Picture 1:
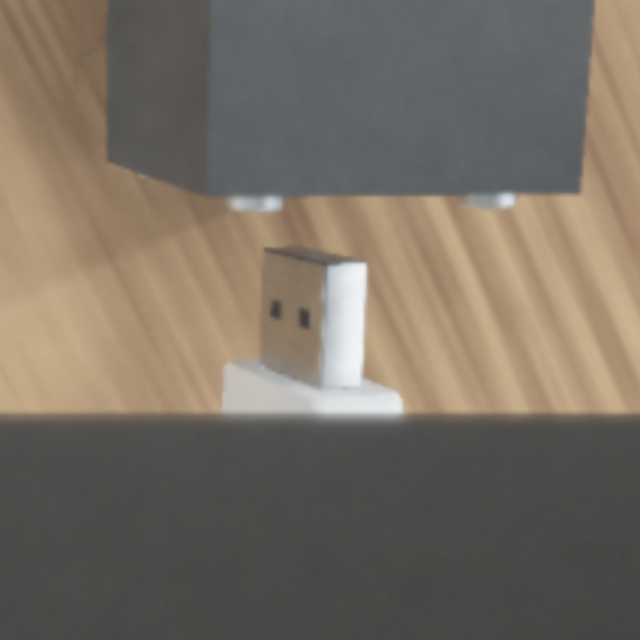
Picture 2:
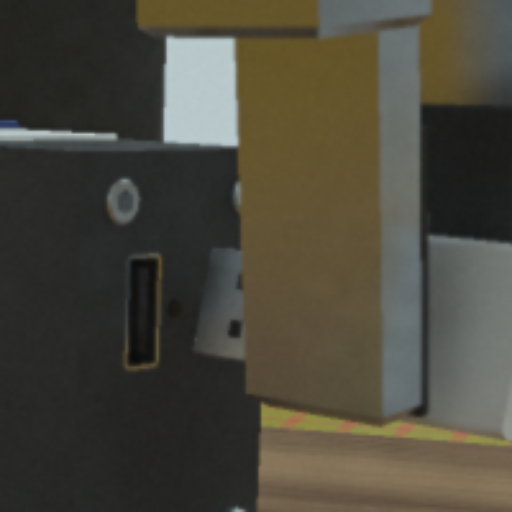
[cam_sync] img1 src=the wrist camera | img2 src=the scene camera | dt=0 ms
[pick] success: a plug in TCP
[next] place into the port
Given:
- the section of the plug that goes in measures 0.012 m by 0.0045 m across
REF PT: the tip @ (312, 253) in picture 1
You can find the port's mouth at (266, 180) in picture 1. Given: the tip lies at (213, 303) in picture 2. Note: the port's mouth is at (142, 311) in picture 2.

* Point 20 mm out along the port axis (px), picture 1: (260, 384)
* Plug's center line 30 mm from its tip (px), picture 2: (435, 333)
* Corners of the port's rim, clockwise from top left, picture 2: (129, 259), (158, 256), (155, 363), (126, 367)
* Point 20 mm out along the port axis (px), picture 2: (278, 332)
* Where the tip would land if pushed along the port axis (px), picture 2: (168, 296)
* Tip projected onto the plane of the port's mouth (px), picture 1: (315, 181)
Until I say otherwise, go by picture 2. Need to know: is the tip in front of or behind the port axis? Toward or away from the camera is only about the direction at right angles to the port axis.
Behind
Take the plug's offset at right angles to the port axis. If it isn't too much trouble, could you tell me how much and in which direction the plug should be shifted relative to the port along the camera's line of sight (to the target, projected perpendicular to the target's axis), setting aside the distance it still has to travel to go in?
4 mm toward the camera
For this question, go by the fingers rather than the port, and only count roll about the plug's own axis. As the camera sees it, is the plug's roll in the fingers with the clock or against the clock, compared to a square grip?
with the clock
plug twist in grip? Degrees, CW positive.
+19°
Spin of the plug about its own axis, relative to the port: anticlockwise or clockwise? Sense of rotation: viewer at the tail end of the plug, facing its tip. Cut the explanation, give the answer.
Clockwise
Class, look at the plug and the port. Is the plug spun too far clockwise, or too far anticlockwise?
clockwise
